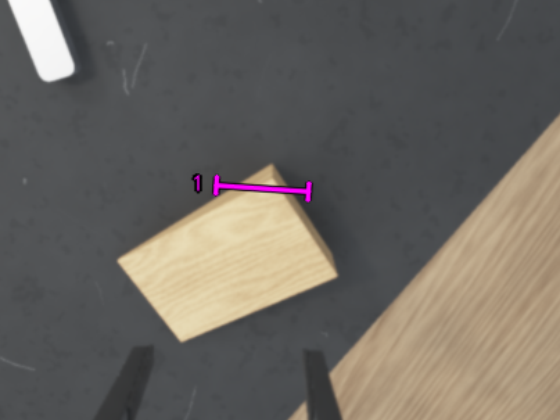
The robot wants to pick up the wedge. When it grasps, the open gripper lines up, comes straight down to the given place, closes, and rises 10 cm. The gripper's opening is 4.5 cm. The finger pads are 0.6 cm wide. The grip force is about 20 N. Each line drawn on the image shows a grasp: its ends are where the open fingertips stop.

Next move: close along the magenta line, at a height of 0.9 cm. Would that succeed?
No
